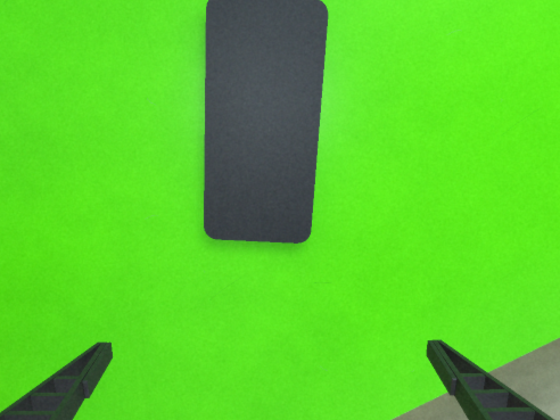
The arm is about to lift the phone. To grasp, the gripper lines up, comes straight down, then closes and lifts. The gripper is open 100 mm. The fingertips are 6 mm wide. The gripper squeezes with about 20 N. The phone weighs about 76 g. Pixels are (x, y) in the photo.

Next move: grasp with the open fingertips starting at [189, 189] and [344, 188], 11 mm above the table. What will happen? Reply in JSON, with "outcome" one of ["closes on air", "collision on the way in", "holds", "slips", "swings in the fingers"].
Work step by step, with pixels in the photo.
Way in: clear.
Between the pads: nothing. They close 2 mm short of it.
Answer: {"outcome": "closes on air"}
